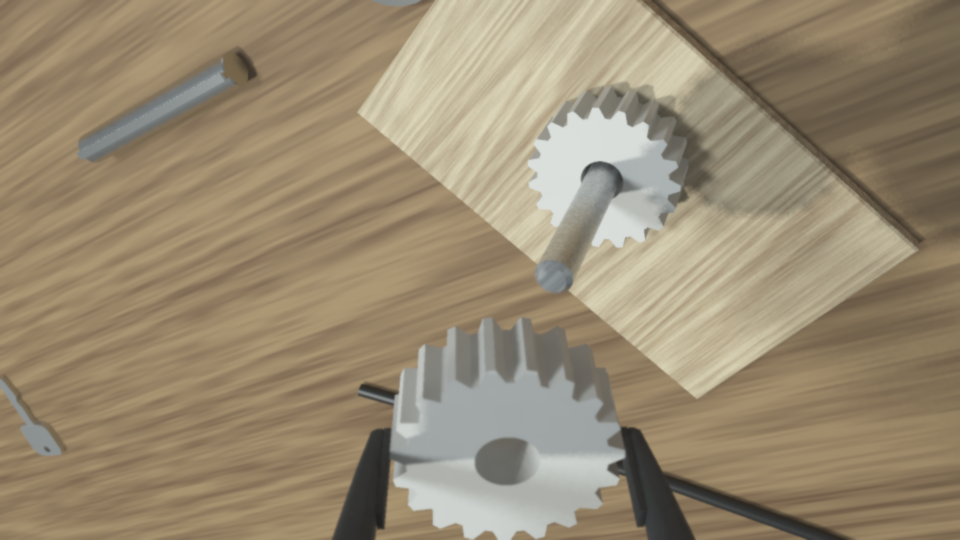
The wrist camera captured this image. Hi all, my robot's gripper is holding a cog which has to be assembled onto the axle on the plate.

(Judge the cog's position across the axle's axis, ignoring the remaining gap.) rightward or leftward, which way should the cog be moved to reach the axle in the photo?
leftward

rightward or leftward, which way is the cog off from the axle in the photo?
rightward

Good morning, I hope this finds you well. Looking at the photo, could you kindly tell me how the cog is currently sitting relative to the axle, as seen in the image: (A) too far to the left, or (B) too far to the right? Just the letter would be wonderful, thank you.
B

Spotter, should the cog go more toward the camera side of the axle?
Yes

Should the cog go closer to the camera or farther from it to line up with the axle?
Closer

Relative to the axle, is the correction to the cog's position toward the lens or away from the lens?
Toward the lens

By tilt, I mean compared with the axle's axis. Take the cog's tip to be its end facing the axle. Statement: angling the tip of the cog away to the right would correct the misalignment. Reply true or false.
true

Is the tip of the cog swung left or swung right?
It's swung left.

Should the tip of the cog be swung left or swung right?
It should be swung right.

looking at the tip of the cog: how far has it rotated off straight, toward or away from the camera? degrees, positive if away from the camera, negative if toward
+8°
